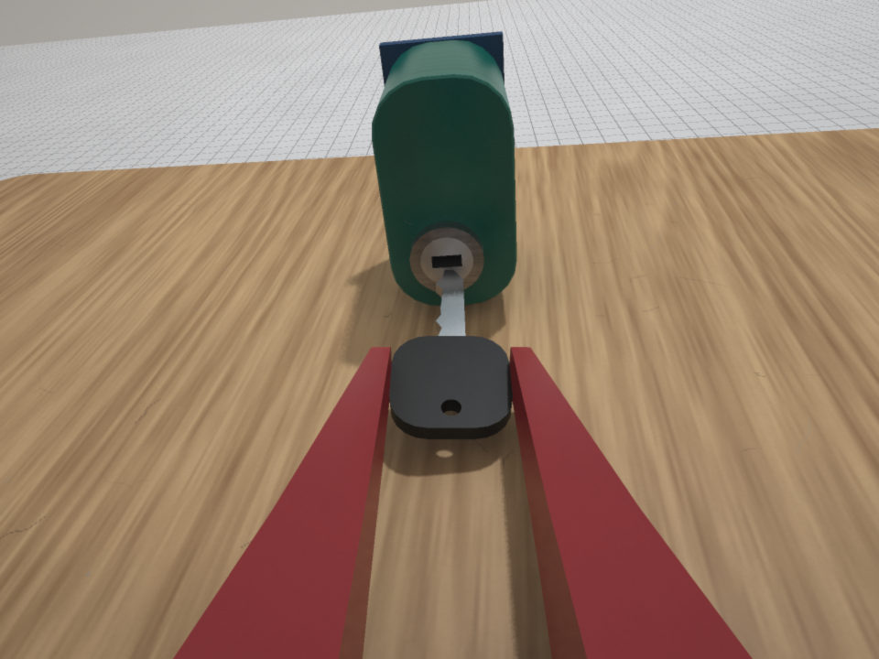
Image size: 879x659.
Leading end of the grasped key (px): (448, 274)
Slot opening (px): (446, 261)
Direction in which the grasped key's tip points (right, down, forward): [0.00, -0.71, 0.71]
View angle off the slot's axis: 28°
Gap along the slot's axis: 0.4 mm
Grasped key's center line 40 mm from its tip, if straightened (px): (447, 378)
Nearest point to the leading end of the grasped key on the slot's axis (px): (446, 262)
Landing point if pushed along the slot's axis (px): (448, 273)

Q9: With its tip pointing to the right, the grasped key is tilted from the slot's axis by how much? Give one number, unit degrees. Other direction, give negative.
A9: -1

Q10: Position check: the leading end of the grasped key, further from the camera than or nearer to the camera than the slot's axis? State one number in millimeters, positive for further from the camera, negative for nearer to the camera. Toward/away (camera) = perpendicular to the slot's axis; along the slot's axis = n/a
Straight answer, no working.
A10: 3.3

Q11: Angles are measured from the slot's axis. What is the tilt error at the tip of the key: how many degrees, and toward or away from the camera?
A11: 10° toward the camera

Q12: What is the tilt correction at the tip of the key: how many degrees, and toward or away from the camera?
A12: 10° away from the camera
